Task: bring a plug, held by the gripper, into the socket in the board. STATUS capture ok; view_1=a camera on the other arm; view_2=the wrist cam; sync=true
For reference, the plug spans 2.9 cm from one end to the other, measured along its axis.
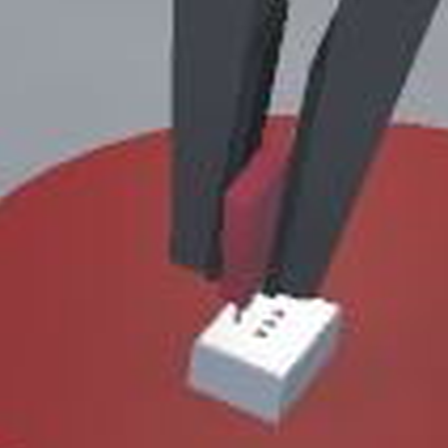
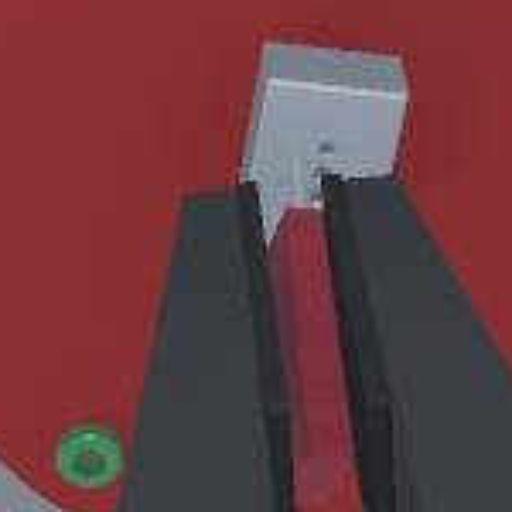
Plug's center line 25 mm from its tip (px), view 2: (312, 435)

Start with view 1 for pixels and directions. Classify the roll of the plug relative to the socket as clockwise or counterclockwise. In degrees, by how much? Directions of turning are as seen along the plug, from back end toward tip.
Clockwise, 4°
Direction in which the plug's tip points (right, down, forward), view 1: [0.06, 0.58, 0.81]

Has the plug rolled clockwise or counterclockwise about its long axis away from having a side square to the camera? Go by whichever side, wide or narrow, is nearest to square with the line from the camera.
Clockwise

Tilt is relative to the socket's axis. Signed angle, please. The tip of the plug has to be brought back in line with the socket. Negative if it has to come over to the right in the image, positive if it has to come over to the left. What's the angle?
2°

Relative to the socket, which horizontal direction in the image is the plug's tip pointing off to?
Right
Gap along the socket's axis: 1 mm
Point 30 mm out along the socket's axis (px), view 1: (306, 118)
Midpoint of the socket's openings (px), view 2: (321, 173)

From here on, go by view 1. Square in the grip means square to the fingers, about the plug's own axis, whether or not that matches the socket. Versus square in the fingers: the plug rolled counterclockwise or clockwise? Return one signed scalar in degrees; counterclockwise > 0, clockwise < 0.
-16

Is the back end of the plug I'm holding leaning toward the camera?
Yes.

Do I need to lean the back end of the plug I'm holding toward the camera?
No.
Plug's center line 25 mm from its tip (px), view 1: (257, 192)
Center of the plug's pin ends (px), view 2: (286, 176)
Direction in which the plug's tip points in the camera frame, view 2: [-0.05, -0.76, 0.64]
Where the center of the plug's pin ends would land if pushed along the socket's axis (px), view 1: (246, 313)
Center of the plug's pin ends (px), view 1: (248, 305)
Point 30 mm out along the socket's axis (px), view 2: (352, 388)

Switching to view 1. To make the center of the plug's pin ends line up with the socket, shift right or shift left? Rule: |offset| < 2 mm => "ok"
Right

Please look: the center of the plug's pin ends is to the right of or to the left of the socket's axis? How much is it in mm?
Left, 3 mm
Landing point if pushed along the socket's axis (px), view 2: (285, 168)
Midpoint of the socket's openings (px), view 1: (269, 323)
